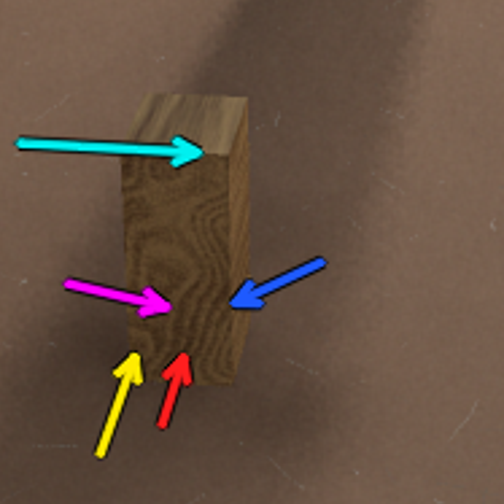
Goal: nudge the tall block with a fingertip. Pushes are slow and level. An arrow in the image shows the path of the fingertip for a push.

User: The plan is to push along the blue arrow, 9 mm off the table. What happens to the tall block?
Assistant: It slides along with almost no turn.
